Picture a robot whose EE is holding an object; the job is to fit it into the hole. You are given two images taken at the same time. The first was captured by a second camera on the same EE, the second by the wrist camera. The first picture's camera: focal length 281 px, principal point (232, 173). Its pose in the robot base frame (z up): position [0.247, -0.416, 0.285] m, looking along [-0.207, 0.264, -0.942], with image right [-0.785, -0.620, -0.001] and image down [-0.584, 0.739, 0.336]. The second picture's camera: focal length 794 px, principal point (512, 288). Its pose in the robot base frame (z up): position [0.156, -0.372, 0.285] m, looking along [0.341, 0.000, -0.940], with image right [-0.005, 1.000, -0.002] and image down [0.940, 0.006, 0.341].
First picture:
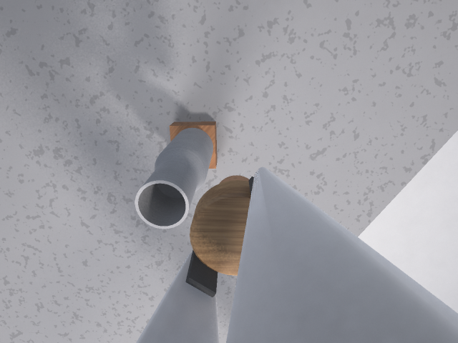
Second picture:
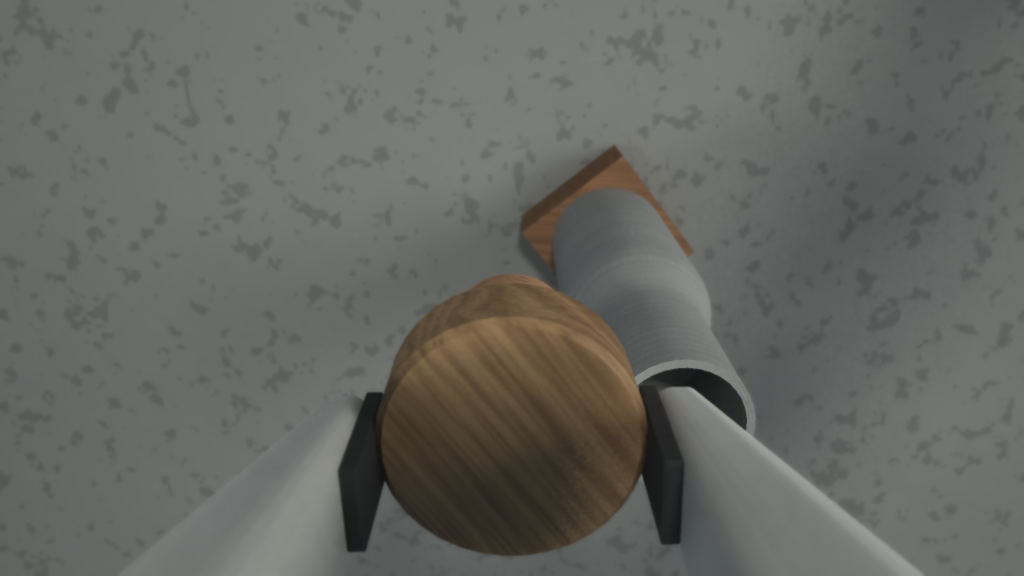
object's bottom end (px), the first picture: (236, 194)
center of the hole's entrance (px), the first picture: (162, 205)
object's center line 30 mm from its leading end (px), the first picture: (237, 225)
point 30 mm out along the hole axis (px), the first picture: (146, 235)
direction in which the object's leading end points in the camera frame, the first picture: [0.00, -0.34, 0.94]
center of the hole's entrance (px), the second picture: (681, 427)
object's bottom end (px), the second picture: (511, 330)
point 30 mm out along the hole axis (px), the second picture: (717, 520)
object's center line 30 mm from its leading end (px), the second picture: (511, 413)
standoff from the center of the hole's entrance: 10.4 mm
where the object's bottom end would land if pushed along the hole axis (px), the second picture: (511, 308)
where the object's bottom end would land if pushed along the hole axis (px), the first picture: (236, 187)

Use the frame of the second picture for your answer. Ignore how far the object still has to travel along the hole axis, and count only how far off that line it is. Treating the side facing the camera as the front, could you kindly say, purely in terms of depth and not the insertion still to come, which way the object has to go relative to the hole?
Toward the back

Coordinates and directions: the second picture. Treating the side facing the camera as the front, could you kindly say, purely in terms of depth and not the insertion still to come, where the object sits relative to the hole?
In front of it

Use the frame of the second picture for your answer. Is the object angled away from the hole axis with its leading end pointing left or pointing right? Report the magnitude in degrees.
0 degrees
